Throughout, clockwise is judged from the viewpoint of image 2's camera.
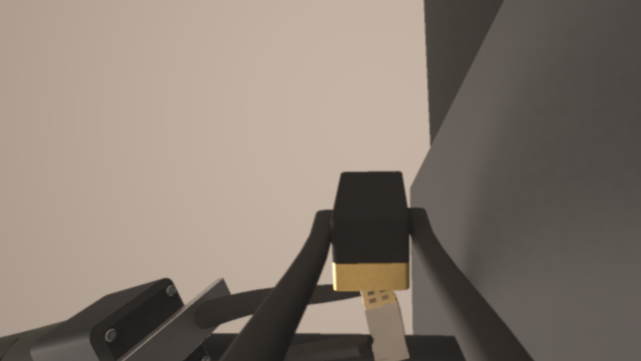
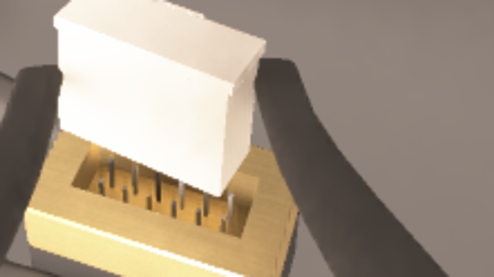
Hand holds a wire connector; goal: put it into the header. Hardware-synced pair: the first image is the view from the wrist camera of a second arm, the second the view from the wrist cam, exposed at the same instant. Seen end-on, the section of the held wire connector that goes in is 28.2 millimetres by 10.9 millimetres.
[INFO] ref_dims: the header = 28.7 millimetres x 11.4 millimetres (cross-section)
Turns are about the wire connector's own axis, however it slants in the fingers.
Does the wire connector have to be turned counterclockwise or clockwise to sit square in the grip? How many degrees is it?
30.1° counterclockwise

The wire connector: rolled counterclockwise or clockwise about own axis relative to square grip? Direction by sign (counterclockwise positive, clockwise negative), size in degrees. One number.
-30.1
